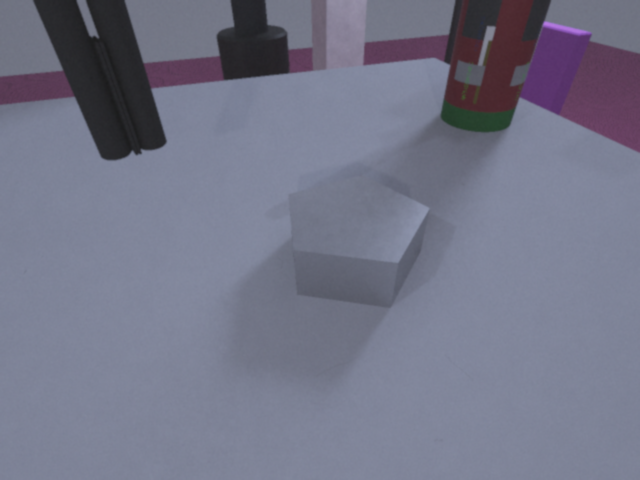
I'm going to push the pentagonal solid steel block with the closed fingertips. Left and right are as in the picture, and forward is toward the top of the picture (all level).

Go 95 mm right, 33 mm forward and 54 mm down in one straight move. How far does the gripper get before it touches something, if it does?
About 73 mm
